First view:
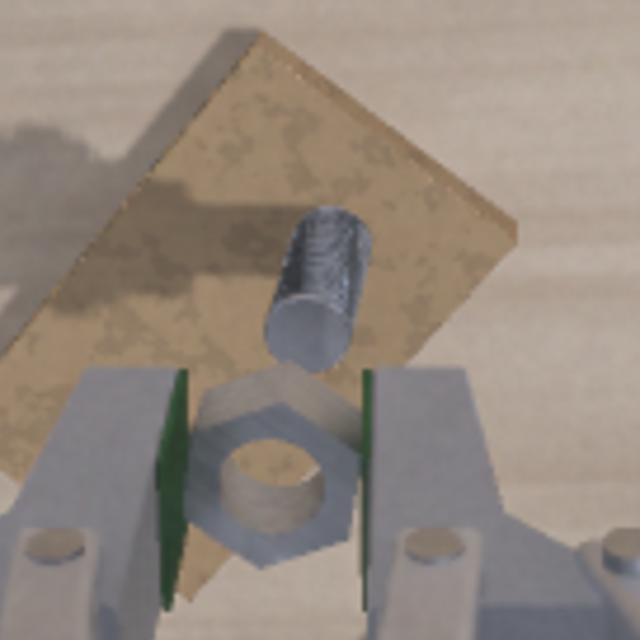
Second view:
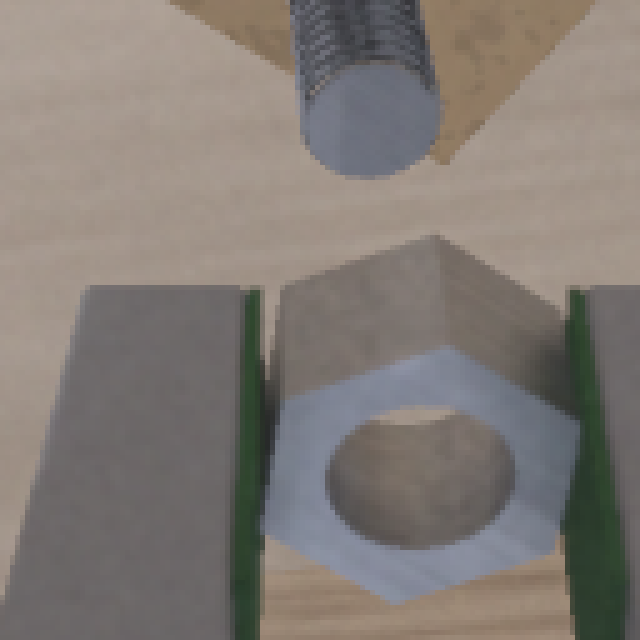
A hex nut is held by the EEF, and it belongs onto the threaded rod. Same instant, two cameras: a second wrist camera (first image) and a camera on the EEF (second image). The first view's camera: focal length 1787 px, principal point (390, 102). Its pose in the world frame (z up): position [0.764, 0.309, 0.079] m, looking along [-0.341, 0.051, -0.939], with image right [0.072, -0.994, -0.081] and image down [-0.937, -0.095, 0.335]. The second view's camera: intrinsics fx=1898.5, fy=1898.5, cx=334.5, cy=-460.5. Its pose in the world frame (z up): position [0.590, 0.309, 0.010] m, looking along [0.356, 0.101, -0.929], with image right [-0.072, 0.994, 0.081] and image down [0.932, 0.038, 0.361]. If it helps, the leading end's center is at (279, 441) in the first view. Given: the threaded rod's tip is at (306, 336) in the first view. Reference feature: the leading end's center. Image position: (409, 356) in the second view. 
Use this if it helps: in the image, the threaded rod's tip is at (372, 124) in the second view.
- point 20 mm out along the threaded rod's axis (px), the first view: (281, 428)
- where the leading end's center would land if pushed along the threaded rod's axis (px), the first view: (306, 341)
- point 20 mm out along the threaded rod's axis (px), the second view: (406, 347)
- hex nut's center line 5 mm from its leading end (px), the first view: (274, 467)
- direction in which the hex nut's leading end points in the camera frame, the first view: [0.03, -0.33, 0.94]

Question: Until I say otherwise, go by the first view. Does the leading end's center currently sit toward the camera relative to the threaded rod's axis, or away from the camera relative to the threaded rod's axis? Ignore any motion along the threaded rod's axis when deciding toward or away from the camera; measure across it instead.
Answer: away
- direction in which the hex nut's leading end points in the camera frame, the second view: [-0.03, -0.37, 0.93]
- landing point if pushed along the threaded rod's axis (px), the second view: (372, 117)
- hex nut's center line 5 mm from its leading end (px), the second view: (416, 426)
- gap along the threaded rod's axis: 21.4 mm

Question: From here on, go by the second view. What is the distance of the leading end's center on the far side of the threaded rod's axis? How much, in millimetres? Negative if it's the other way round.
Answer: -0.6
